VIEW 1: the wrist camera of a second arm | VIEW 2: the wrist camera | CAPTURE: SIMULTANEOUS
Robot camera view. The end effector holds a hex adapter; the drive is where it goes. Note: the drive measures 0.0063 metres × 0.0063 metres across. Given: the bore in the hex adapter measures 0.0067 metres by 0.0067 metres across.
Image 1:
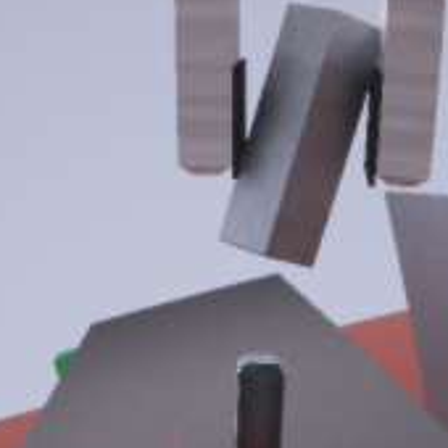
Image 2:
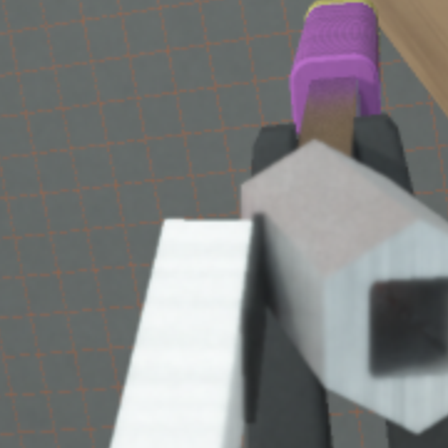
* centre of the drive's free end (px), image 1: (261, 358)
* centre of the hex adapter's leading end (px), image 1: (266, 251)
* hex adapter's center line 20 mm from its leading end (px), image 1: (310, 107)
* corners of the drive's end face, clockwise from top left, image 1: (241, 352), (280, 354), (282, 365), (241, 363)
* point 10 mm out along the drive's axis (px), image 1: (264, 283)
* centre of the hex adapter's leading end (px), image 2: (314, 223)
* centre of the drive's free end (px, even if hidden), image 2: (320, 233)
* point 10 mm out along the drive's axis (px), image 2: (317, 262)
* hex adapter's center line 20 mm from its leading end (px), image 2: (373, 282)
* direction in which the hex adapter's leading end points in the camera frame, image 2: [-0.18, -0.16, 0.97]
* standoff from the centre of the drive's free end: 14 mm
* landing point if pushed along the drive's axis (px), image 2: (319, 187)
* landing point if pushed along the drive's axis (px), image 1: (262, 350)

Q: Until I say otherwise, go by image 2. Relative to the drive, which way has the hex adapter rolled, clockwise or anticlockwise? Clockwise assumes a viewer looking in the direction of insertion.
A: clockwise

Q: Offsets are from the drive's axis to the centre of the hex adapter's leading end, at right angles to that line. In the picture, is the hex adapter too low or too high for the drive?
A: It's too high in the picture.

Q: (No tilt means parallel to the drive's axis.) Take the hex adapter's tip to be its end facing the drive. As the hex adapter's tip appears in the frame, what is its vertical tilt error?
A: Tip tilted down

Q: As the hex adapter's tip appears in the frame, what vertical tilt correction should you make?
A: Tip tilted up

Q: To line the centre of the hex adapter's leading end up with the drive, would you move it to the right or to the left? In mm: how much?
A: 0 mm

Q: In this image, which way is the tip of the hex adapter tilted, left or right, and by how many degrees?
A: Left, 14 degrees
